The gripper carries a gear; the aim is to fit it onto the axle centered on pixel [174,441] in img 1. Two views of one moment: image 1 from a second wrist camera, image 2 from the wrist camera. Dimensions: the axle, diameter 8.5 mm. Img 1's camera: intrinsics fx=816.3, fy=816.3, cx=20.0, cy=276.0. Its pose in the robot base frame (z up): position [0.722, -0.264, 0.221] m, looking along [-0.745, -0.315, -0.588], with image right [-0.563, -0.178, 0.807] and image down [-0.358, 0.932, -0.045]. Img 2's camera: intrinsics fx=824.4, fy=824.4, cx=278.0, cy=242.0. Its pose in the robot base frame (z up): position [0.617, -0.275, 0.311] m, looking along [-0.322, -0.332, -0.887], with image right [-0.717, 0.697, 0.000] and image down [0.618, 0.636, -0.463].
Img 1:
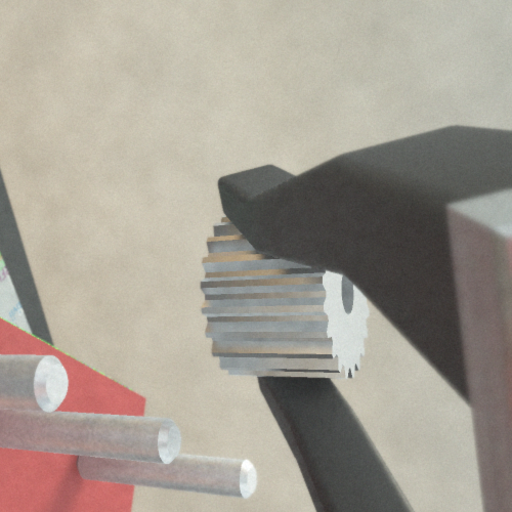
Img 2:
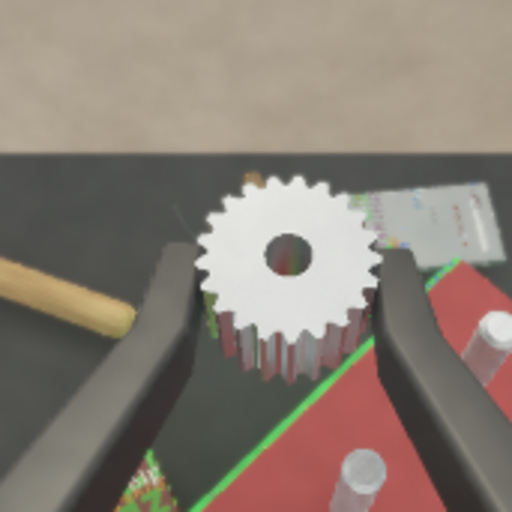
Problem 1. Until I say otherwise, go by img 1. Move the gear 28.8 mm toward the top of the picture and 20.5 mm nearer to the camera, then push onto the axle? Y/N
No. That move goes the wrong way. Move the gear 28.8 mm toward the bottom of the picture and 20.5 mm nearer to the camera. Then push it straight on.
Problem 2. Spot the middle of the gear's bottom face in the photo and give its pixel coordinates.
[233, 295]
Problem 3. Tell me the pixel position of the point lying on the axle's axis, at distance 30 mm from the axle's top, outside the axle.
[341, 455]
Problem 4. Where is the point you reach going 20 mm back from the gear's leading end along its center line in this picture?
[332, 292]
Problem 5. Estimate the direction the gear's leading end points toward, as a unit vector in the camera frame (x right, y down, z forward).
[-0.81, 0.04, 0.59]
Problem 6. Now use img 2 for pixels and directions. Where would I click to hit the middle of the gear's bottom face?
[287, 305]
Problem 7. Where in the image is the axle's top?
[364, 469]
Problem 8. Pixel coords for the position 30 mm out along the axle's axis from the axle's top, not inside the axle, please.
[382, 427]
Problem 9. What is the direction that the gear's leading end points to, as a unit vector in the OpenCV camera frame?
[0.00, 0.46, 0.89]
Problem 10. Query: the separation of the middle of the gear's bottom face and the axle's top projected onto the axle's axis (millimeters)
3.5 mm
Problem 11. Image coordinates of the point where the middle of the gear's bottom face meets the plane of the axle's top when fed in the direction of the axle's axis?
[287, 311]
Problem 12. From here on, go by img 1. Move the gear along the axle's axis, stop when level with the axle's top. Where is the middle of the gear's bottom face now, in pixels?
[217, 295]
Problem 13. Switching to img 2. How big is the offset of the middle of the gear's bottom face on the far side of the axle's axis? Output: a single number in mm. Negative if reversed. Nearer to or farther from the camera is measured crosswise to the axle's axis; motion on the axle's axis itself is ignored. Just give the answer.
+29.1
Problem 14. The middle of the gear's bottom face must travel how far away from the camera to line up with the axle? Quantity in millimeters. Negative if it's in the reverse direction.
-29.1
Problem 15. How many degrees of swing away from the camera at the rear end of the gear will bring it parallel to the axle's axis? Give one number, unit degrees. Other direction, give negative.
0
